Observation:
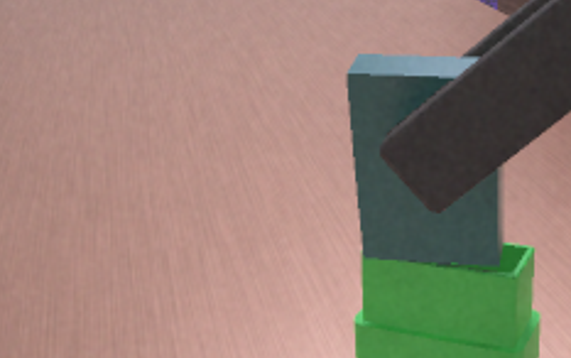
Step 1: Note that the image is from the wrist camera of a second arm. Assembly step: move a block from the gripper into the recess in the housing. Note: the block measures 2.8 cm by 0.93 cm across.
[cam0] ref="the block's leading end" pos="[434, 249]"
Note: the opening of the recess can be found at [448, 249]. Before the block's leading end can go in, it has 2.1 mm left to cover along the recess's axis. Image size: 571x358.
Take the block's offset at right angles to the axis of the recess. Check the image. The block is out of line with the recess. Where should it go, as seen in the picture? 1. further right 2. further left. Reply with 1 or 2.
1

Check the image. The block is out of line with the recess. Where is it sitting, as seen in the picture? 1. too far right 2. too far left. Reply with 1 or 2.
2

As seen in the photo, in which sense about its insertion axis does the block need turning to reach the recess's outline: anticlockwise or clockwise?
clockwise

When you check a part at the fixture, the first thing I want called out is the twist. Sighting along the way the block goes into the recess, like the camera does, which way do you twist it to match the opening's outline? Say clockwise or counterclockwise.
clockwise

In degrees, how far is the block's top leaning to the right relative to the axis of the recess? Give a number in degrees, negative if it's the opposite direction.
-3

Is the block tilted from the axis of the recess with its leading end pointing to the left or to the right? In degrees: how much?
3 degrees right

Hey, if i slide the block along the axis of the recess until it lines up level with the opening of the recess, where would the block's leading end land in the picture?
[434, 259]

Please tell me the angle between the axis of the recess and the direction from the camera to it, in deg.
64

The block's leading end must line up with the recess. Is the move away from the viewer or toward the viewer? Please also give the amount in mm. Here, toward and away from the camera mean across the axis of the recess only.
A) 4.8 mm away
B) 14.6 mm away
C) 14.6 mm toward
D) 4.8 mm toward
A

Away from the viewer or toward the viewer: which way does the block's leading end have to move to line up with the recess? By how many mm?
4.8 mm away

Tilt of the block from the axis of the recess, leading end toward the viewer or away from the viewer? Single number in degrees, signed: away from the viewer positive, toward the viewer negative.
+9

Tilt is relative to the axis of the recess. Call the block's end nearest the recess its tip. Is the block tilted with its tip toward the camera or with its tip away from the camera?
It's tilted 9° with its tip away from the camera.

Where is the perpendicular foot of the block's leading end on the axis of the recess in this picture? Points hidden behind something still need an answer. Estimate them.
[448, 240]
